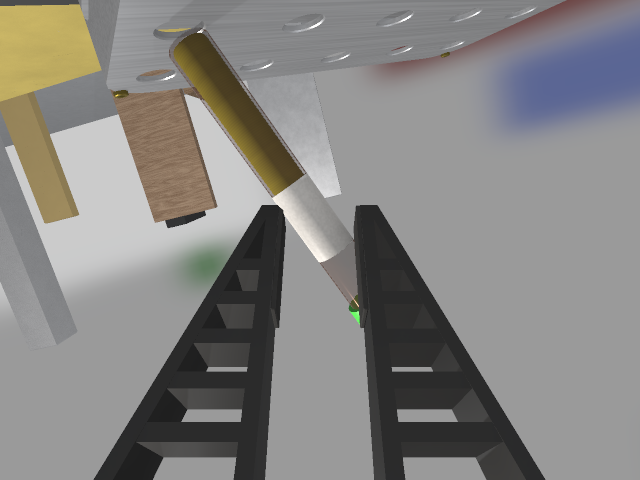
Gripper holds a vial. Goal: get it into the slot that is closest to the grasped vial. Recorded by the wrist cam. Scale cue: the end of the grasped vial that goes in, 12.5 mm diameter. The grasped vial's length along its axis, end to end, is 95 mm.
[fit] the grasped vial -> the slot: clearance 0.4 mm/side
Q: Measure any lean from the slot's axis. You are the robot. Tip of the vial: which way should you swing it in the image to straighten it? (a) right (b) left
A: a

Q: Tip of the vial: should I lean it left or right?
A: Right.

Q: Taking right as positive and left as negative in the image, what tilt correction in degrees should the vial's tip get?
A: 21°

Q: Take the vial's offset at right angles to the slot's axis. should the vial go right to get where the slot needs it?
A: no

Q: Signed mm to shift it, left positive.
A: 0.7 mm

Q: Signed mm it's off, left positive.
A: -0.7 mm
